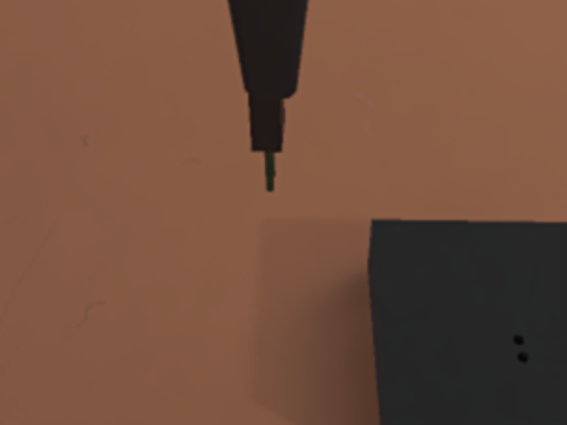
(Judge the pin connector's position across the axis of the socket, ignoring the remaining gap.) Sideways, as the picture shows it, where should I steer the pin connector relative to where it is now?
Further right
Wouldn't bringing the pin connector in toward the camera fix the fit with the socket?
Yes
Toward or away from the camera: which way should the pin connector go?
Toward the camera
